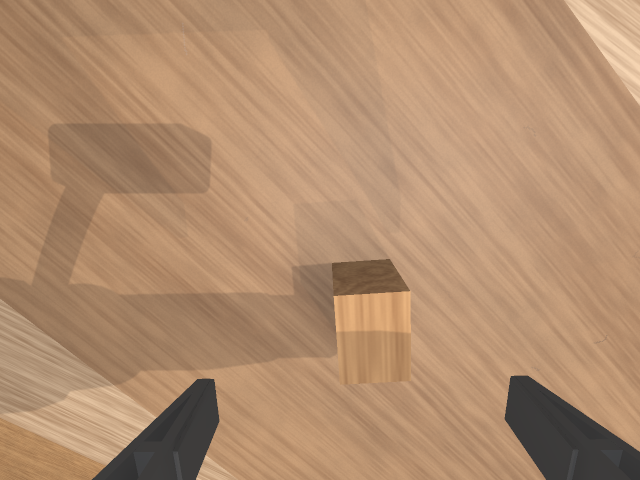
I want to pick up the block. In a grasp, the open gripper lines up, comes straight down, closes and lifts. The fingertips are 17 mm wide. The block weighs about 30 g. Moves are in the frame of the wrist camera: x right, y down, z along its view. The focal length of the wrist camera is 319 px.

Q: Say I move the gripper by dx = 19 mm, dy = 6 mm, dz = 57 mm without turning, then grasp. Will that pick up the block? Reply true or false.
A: false
